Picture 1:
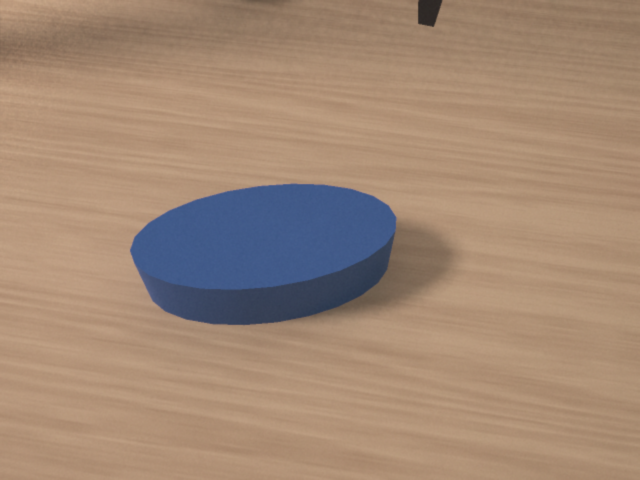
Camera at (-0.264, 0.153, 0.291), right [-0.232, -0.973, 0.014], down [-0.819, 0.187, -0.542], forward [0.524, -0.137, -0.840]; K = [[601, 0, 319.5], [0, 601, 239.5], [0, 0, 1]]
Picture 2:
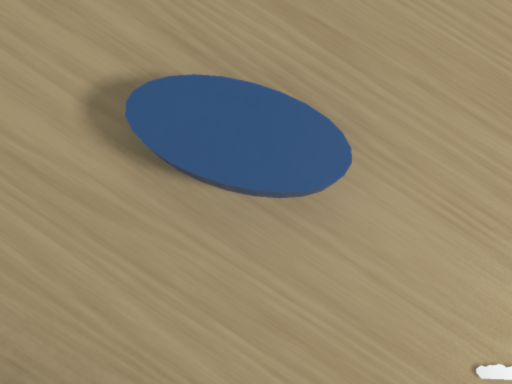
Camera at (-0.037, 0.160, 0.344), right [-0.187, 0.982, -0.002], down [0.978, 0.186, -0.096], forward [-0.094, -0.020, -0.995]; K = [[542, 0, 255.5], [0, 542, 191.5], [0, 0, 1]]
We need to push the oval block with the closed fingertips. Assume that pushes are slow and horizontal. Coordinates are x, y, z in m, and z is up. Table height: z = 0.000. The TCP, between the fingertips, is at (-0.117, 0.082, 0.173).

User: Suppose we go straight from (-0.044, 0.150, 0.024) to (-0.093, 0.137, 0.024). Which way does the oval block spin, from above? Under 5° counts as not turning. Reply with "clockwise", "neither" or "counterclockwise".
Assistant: neither
